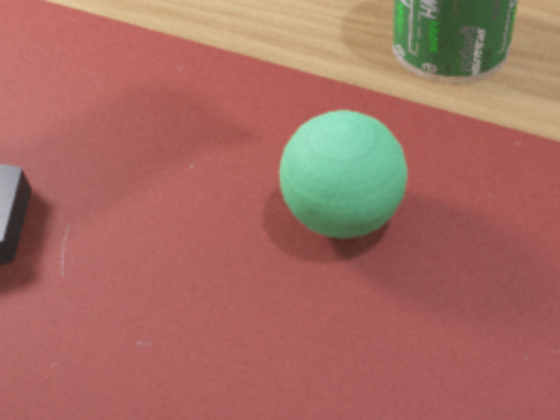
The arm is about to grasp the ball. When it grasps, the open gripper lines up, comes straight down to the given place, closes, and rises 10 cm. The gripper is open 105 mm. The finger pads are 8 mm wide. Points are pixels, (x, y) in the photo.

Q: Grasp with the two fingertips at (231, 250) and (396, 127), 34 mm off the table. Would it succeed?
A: Yes.
